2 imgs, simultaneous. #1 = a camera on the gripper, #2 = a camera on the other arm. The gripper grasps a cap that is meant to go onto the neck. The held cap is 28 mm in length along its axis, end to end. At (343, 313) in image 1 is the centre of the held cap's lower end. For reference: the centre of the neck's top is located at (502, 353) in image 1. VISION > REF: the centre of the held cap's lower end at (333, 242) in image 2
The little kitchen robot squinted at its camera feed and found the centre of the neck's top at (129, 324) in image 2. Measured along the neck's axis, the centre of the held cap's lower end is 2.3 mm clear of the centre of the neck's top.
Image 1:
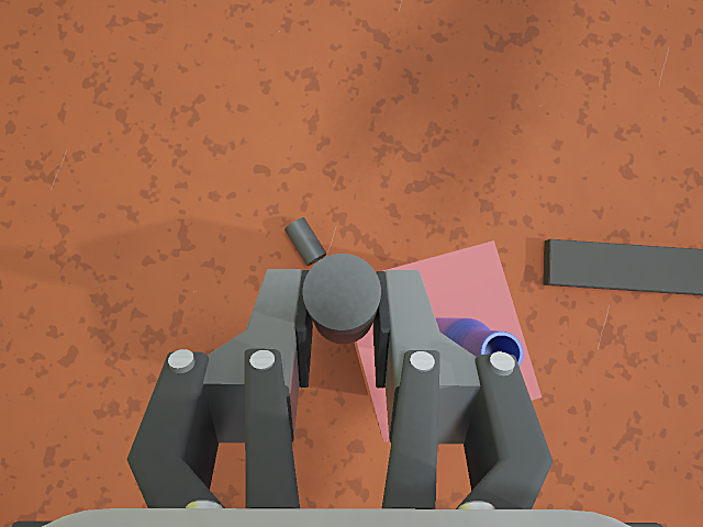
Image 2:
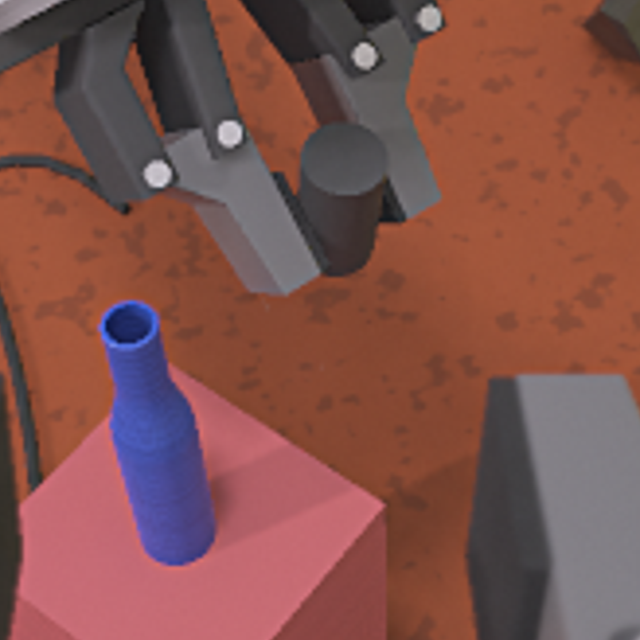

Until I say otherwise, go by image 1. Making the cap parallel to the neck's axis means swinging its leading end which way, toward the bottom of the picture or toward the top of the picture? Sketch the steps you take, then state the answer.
Leading end at (343, 313)
20 mm back along its center line: (342, 298)
If it were straight, that would be at (343, 312)
The difference has a component of 13.7 px toward the top of the picture
At about 4.66 px/mm, that's 13.7 / 4.66 = 2.9 mm
Its rear end leans asin(2.9 / 20) = 8° that way, so its leading end points toward the bottom of the picture
So: Up
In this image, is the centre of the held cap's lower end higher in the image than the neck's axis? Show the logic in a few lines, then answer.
Leading end at (343, 313), neck at (502, 353)
Gap along the axis ≈ 2.3 mm
Pushed straight on, it lands at (343, 313)
Its miss has a component of 39.8 px toward the top of the picture
Scale that way ≈ 3.91 px/mm
Offset = 39.8 / 3.91 = 10.2 mm
So: Yes
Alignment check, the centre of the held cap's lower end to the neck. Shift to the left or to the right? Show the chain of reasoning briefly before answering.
Leading end at (343, 313), neck at (502, 353)
Gap along the axis ≈ 2.3 mm
Pushed straight on, it lands at (343, 313)
Its miss has a component of 158.2 px to the left
Scale that way ≈ 3.86 px/mm
Offset = 158.2 / 3.86 = 41.0 mm
So: Right
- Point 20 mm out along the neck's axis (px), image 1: (530, 359)
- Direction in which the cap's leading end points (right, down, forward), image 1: [0.00, 0.25, 0.97]
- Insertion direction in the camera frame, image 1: [-0.02, 0.11, 0.99]
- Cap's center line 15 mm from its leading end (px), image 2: (339, 200)
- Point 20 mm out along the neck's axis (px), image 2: (113, 260)
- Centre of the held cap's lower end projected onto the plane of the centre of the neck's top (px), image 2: (333, 250)
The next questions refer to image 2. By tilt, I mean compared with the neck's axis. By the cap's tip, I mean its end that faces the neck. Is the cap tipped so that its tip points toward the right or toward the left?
Its tip points toward the left.
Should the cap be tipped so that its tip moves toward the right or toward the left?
Its tip should move toward the right.
